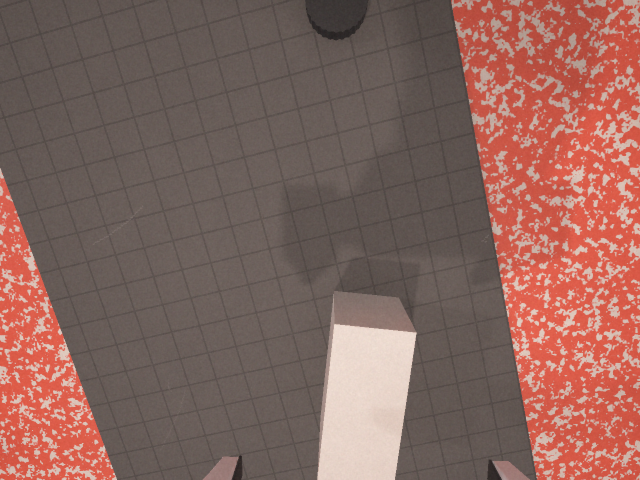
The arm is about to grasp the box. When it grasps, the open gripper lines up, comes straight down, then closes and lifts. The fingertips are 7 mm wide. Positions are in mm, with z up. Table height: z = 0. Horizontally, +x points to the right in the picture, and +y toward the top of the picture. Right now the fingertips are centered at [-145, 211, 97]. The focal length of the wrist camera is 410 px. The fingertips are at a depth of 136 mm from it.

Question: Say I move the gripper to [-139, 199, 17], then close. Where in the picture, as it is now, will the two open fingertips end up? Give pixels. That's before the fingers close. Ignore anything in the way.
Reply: [285, 376] and [439, 377]

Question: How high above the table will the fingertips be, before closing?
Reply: 17 mm

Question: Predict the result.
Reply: It's held firmly, and lifts cleanly.

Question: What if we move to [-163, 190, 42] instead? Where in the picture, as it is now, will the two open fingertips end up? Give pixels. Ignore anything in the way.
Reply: [230, 419] and [400, 421]

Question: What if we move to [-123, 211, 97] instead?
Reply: [307, 466] and [555, 470]

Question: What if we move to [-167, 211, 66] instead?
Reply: [203, 407] and [401, 410]

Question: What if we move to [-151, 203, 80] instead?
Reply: [236, 449] and [452, 452]

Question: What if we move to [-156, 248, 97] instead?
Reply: [201, 360] and [458, 362]
